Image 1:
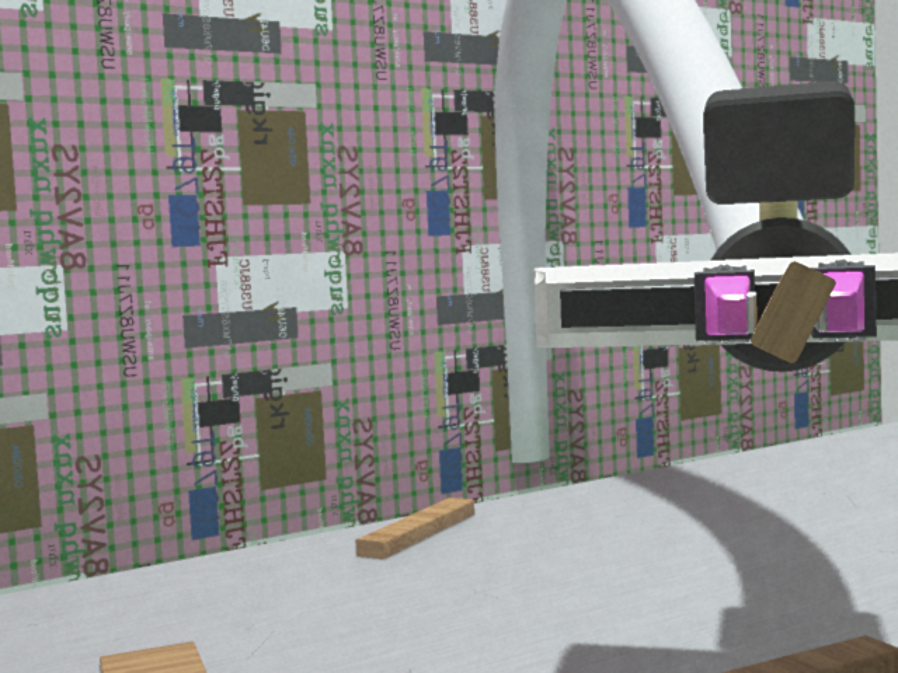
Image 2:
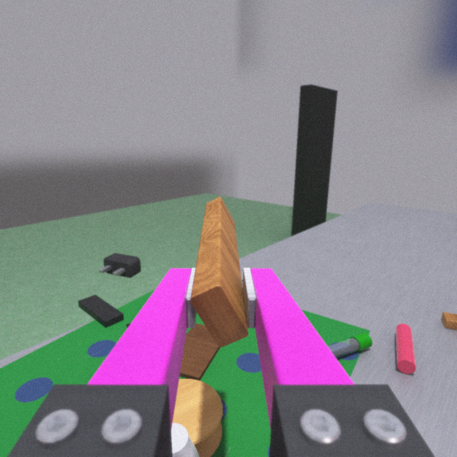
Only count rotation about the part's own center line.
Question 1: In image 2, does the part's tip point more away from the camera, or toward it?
away
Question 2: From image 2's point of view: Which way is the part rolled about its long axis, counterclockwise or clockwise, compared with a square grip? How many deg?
counterclockwise, 28 degrees
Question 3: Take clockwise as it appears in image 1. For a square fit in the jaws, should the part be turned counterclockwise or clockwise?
counterclockwise
